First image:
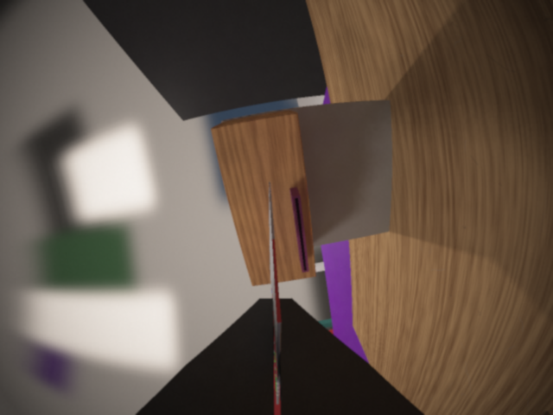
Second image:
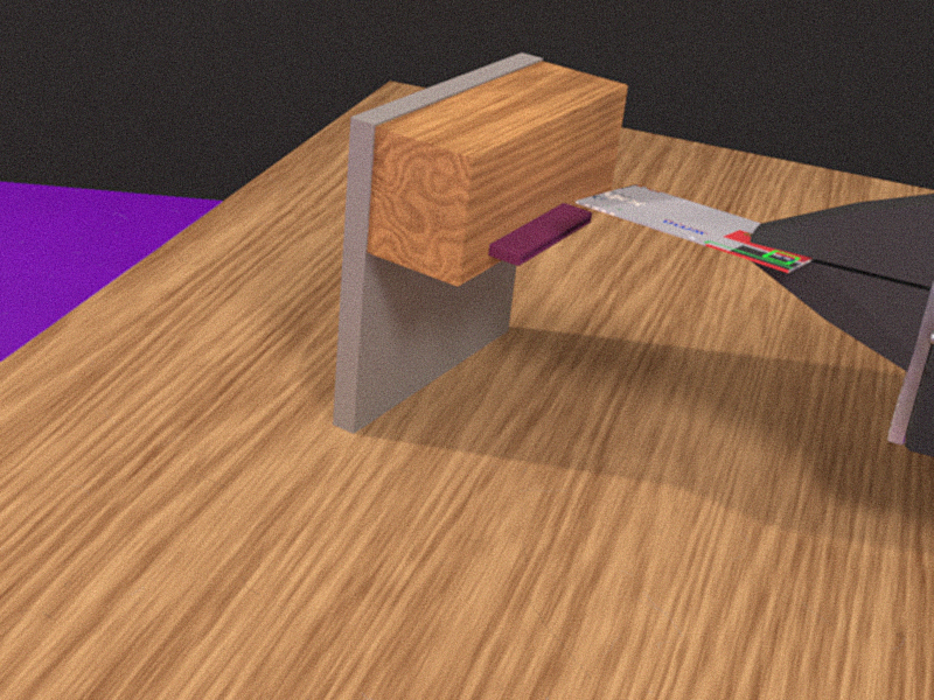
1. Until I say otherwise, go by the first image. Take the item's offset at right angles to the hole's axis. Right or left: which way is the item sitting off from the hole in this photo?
left
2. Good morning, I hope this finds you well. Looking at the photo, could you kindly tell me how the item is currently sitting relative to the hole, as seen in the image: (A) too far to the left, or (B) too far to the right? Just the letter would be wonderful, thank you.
A
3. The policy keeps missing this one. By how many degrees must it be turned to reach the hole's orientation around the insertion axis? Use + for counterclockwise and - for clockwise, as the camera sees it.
9°
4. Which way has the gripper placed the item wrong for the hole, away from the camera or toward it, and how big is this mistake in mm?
Toward the camera, 17 mm.
